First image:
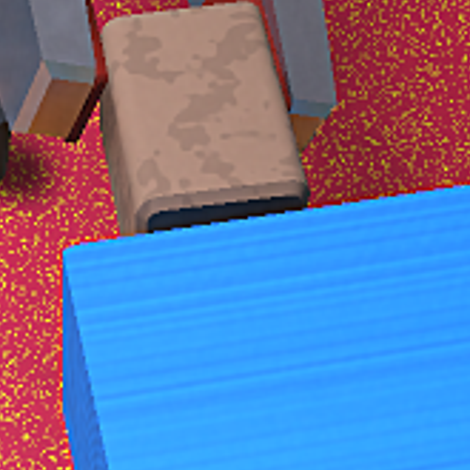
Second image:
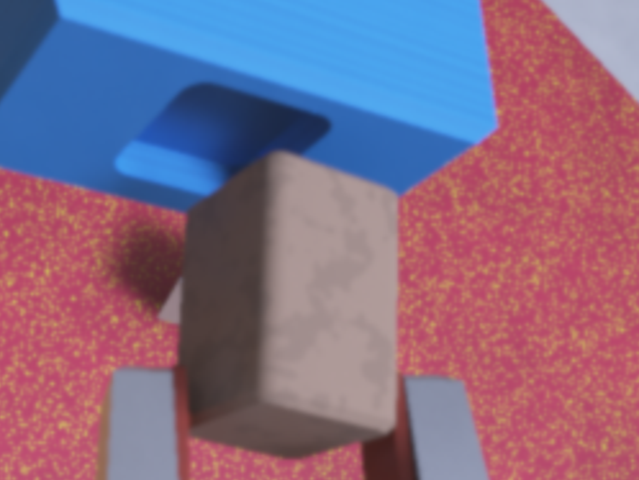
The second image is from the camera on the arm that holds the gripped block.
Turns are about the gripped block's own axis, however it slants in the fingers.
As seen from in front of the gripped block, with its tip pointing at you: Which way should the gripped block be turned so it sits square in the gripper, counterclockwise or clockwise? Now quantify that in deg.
clockwise, 21.8 deg
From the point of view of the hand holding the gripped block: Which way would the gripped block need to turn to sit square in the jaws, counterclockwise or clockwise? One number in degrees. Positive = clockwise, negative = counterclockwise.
-21.8
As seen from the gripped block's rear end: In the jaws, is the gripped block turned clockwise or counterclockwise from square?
clockwise
